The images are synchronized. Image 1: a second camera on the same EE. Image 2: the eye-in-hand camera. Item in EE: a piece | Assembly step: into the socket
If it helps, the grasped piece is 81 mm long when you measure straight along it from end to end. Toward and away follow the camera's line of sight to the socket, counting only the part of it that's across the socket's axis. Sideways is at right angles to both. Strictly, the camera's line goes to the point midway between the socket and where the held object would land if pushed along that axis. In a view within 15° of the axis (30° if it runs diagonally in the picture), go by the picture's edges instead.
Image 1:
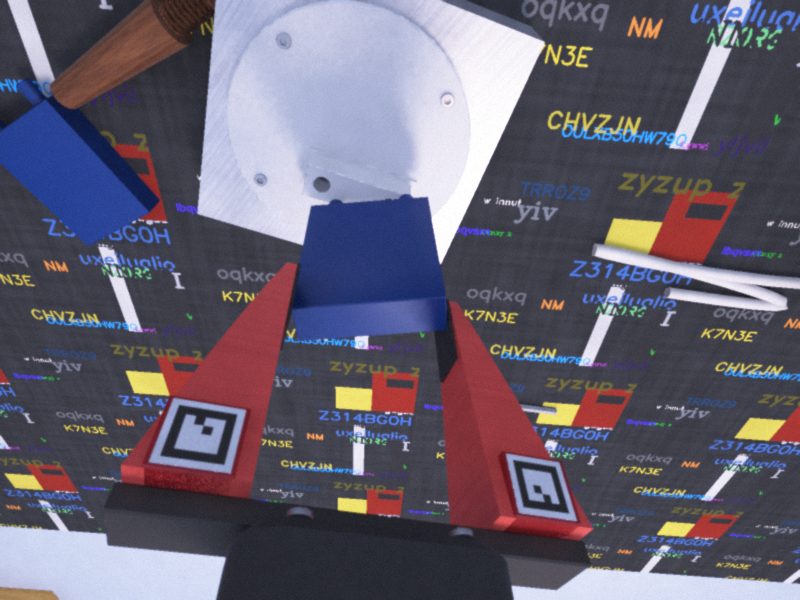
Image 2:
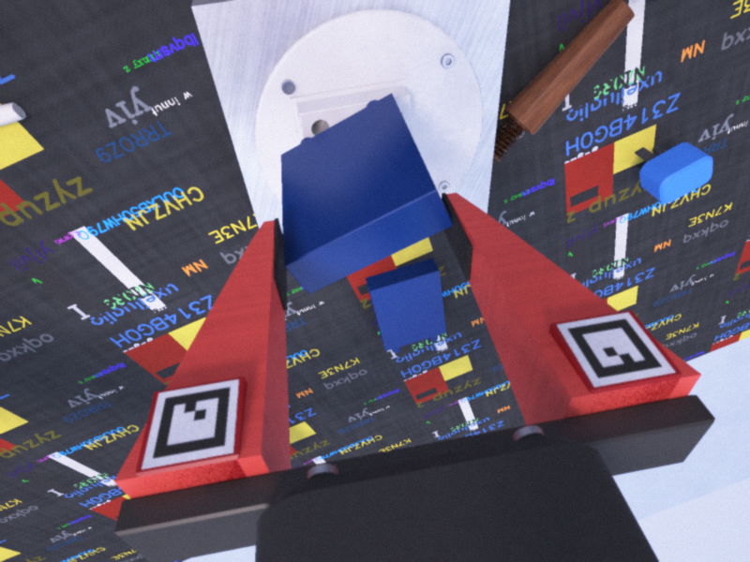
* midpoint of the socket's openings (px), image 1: x=355, y=195
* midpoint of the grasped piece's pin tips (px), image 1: x=371, y=203
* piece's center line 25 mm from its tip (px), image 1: x=371, y=231
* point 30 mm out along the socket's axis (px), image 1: x=347, y=229
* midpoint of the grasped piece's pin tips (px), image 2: x=340, y=126
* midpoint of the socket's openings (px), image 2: x=357, y=122
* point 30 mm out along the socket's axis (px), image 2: x=373, y=154
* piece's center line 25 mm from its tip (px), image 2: x=347, y=155
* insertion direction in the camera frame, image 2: [-0.23, -0.65, 0.72]
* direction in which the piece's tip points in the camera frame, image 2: [-0.16, -0.68, 0.72]
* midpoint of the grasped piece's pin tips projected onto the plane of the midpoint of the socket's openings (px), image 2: x=340, y=125
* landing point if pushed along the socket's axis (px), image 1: x=371, y=201

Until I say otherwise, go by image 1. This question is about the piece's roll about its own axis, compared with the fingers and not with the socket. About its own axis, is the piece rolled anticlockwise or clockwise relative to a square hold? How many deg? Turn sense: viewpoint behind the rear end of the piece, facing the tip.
22 deg anticlockwise

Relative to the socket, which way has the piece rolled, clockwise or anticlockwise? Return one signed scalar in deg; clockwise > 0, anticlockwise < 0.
-22

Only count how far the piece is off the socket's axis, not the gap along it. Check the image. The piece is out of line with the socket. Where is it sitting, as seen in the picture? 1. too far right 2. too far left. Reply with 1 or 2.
1

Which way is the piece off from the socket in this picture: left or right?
right

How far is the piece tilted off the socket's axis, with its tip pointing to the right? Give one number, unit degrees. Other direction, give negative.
-5

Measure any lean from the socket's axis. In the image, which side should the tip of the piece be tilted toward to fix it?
Right
